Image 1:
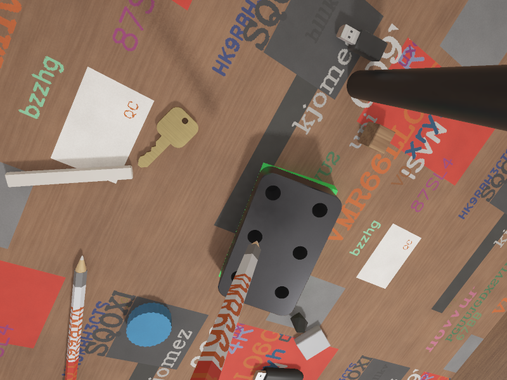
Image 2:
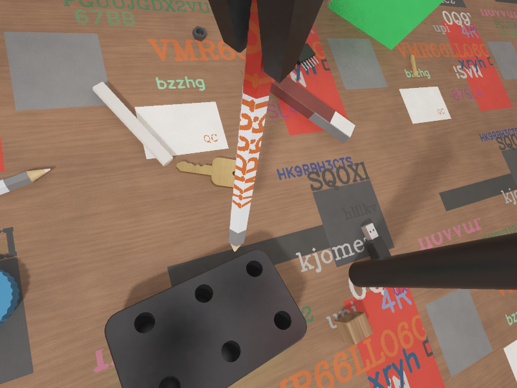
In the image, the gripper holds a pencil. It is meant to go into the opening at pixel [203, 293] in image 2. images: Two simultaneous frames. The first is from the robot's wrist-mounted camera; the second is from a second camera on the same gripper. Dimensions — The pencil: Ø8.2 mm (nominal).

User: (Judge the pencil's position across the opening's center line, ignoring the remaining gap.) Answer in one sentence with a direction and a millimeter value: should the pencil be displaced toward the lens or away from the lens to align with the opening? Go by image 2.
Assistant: It should be displaced 13 mm toward the lens.
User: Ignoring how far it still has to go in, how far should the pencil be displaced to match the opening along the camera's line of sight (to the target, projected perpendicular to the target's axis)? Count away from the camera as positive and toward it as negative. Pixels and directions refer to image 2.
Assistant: -13 mm
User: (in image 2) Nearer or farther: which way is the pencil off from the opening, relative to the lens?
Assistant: Farther
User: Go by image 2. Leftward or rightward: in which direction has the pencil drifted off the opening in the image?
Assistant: Rightward
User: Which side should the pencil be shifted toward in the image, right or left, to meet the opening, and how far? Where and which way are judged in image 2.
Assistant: Left, 7 mm
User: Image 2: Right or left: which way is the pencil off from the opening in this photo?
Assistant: It's off to the right.
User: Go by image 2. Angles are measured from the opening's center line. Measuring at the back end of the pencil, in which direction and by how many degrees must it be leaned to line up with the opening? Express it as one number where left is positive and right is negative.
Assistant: -7°
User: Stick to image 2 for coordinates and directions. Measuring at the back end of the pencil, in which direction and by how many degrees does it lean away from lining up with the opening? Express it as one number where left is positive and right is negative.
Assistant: +7°
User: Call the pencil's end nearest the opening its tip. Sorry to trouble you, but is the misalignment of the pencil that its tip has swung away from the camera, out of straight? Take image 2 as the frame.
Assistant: No
